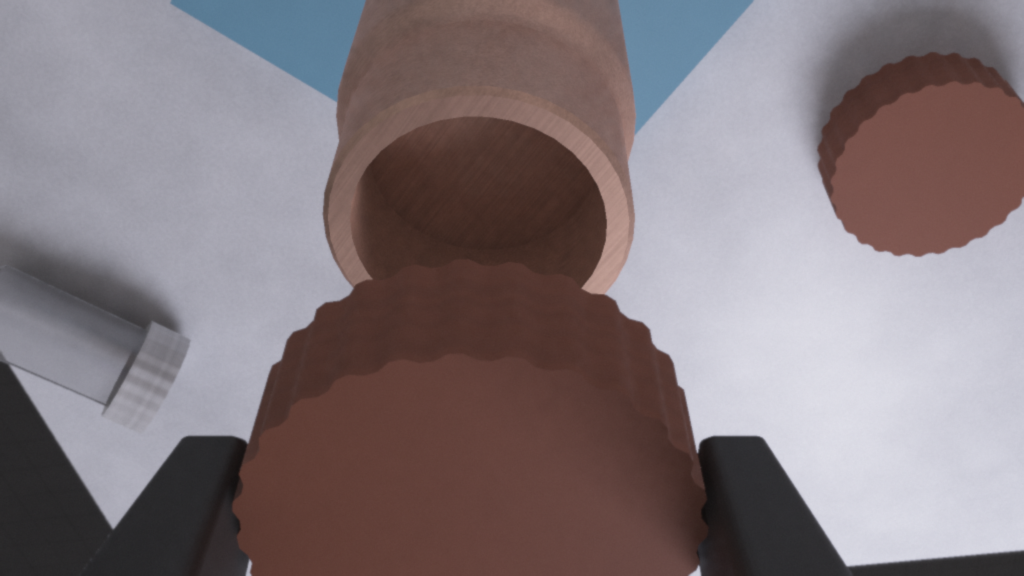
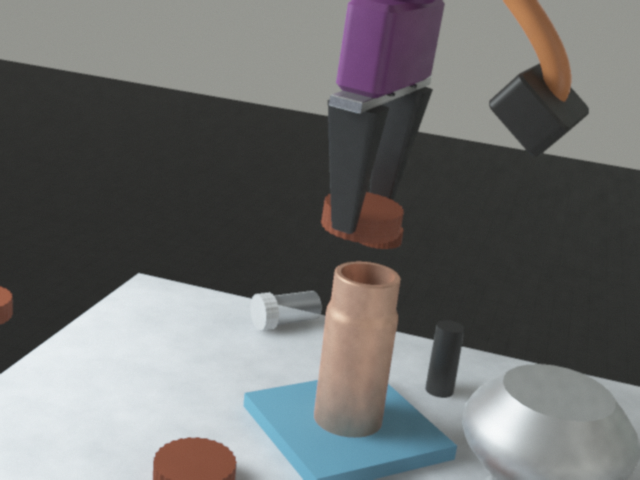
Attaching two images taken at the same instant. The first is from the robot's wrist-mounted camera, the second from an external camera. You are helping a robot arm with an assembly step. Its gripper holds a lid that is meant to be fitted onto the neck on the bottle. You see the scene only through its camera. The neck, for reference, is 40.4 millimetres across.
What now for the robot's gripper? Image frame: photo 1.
Tilt the lid's rear end 3° away from the viewer, pivoting on its leading end. Shift the lid 1 mm to the left and 8 mm toward the viewer. Then guide it straight on.
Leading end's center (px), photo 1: [475, 434]
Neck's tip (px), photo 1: [478, 230]
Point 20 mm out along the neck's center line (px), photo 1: [471, 330]
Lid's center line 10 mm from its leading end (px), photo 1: [472, 501]
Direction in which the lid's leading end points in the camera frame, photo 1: [0.00, -0.58, 0.81]
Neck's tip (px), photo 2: [367, 273]
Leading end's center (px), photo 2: [360, 227]
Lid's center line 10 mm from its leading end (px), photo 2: [363, 212]
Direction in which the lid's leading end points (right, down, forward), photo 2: [-0.14, 0.91, 0.38]
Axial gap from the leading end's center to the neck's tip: 28 mm
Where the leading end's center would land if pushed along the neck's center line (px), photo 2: [354, 270]
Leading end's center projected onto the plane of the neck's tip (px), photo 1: [484, 282]
